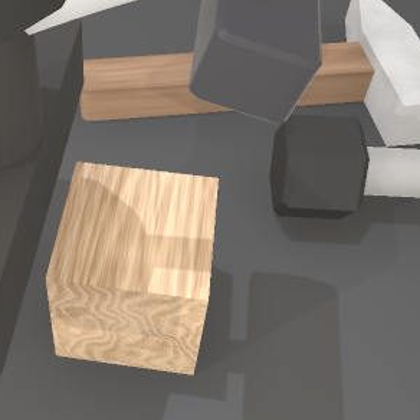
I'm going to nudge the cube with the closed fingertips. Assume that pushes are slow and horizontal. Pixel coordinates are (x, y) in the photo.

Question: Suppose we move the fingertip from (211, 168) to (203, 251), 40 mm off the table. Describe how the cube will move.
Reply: It slides, and turns clockwise by about 35° (seen from above).
